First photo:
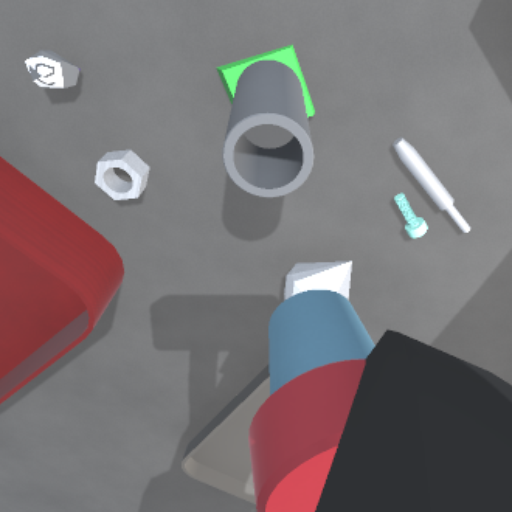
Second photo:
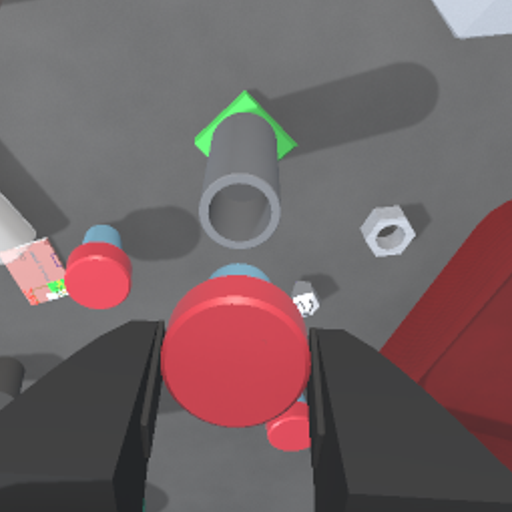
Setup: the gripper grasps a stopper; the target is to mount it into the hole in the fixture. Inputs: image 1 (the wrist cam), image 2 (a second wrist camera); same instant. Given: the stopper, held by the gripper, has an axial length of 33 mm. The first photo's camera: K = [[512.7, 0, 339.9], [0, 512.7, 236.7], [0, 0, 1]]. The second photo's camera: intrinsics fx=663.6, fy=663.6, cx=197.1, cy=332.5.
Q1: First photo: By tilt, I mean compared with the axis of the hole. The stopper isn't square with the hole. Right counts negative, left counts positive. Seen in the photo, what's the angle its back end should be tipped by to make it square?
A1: 7.5°

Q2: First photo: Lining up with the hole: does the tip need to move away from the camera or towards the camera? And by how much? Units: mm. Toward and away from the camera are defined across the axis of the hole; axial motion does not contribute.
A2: towards, 5 mm

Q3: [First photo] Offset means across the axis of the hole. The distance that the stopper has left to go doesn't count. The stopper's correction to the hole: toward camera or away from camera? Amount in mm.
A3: Toward camera, 5 mm.

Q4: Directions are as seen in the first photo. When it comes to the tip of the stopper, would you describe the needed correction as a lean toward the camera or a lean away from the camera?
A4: Away

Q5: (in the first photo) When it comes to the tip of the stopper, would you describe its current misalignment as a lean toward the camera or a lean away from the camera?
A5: Toward
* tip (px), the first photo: [311, 322]
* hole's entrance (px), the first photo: [268, 157]
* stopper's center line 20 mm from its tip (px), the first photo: [337, 411]
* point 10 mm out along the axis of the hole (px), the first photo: [268, 172]
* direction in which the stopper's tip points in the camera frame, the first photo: [-0.24, -0.57, 0.79]
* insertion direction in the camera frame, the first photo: [-0.11, -0.52, 0.85]
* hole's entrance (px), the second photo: [239, 213]
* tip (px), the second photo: [238, 296]
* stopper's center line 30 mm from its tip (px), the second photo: [235, 359]
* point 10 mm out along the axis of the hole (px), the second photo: [239, 226]
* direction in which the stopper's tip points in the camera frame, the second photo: [0.08, -0.44, 0.89]
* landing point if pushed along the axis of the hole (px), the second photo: [244, 184]
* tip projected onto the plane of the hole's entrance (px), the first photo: [297, 173]

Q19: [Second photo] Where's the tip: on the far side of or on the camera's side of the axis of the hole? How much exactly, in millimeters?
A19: camera's side, 10 mm

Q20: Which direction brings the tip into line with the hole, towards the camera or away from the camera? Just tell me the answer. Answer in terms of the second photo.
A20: away
